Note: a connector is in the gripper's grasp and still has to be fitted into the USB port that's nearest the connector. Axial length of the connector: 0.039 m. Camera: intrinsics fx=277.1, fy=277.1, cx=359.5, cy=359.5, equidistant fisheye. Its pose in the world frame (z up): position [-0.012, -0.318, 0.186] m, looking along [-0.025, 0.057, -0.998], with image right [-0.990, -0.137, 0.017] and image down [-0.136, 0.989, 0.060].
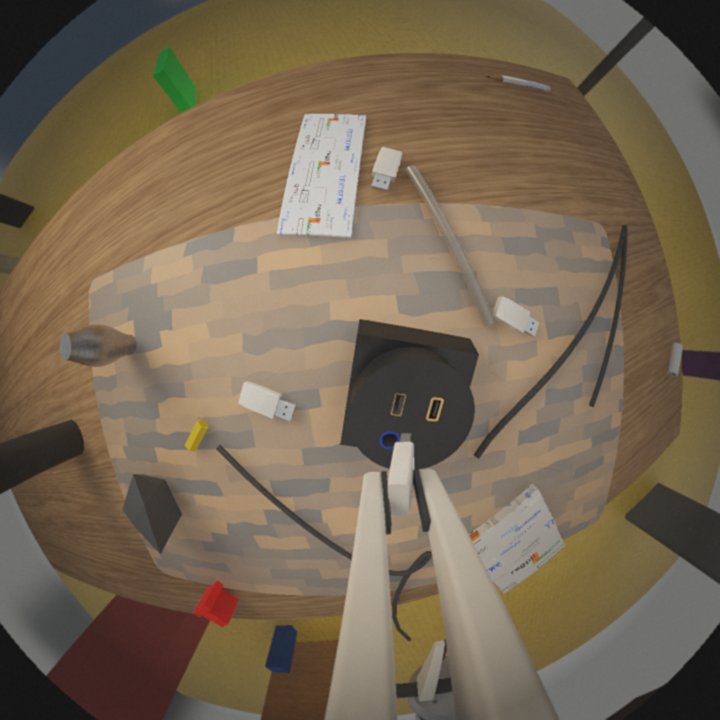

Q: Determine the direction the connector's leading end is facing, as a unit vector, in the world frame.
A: [-0.20, -0.23, -0.95]
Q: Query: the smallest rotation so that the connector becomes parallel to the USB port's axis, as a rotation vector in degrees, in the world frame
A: [0, -11, 3]
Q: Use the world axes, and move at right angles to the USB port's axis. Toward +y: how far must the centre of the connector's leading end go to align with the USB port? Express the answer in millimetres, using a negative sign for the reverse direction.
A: -5.8
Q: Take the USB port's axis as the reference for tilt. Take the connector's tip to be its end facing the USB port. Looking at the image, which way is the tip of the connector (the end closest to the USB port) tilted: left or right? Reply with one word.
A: right
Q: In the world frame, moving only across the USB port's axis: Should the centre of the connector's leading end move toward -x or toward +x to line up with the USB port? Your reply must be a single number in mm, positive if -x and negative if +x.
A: -1.9
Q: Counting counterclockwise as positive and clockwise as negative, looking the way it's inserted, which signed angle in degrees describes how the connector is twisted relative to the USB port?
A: 15°
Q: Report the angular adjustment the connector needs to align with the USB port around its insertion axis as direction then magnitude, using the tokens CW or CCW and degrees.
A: CW 15
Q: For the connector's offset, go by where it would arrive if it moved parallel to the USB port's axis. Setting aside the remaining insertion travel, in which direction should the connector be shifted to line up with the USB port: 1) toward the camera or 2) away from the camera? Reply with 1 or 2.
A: 1
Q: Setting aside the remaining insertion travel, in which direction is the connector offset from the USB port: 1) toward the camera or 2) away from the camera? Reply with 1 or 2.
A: 2
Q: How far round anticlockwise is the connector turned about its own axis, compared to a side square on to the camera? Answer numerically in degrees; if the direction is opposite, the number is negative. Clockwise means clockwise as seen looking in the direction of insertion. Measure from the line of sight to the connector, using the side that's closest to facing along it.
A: 7
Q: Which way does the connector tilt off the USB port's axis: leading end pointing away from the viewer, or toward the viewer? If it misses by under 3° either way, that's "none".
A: Away
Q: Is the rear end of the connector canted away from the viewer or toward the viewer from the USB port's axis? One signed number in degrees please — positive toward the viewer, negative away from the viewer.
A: 4
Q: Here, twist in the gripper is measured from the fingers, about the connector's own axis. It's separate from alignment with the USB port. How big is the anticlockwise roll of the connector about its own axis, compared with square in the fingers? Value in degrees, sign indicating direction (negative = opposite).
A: 4
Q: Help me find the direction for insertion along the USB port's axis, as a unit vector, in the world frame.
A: [0.00, -0.23, -0.97]
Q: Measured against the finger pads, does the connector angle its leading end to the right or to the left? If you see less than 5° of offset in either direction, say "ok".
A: Right
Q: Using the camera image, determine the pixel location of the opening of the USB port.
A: [398, 404]
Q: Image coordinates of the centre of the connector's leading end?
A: [406, 443]
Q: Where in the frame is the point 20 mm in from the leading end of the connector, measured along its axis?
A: [403, 469]
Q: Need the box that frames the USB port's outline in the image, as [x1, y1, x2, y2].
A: [391, 393, 405, 415]
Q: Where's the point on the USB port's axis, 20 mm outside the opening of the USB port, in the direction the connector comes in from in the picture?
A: [402, 422]
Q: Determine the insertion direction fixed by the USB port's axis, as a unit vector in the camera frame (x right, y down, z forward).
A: [0.02, -0.28, 0.96]
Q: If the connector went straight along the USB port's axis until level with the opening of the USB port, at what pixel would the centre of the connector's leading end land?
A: [399, 414]
